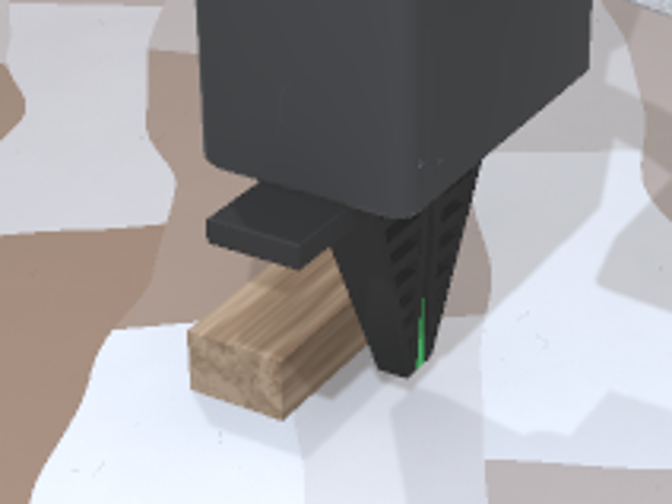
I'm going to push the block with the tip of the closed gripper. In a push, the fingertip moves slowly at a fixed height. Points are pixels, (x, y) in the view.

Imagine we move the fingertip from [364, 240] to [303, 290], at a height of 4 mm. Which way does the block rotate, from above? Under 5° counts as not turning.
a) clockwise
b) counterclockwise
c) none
b
